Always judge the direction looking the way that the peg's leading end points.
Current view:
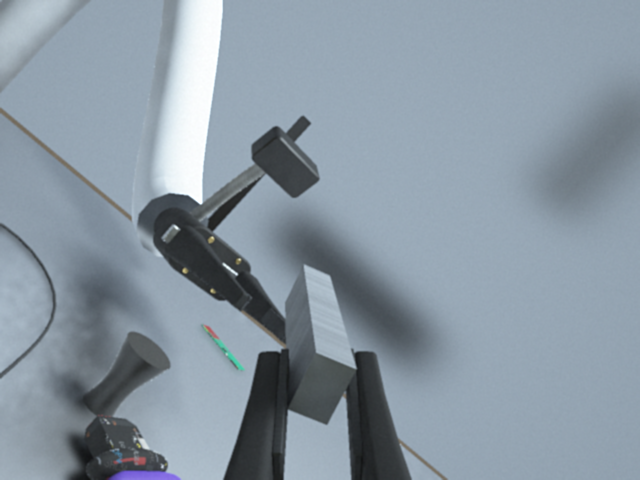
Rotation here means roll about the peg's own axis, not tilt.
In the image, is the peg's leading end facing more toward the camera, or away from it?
Away

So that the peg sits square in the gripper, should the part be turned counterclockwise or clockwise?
Counterclockwise
